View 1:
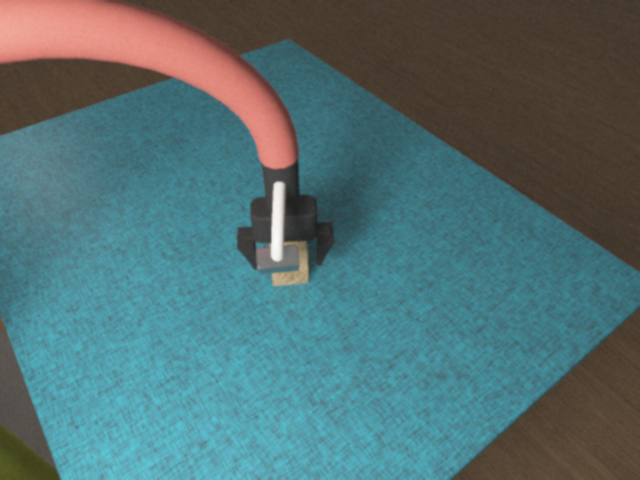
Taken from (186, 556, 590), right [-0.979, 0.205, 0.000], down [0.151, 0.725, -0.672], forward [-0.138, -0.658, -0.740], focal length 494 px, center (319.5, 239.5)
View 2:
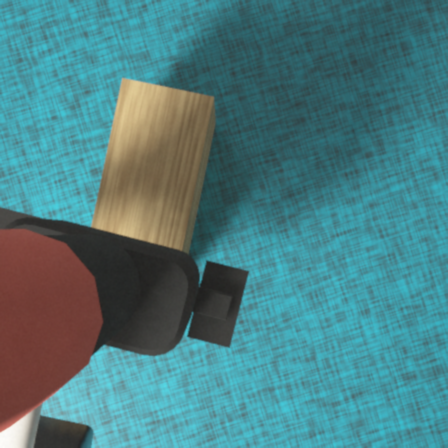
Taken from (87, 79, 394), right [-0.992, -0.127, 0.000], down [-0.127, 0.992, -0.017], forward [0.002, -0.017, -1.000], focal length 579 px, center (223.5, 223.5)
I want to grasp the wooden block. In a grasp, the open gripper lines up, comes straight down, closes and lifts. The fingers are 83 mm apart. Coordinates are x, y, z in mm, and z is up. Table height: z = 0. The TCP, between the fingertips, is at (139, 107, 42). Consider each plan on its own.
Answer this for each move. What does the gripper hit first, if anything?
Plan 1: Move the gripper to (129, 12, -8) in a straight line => The wooden block
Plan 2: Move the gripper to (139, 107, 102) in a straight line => Nothing
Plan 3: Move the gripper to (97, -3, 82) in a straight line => The wooden block
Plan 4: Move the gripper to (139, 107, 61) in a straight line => Nothing
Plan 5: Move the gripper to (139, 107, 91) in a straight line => Nothing
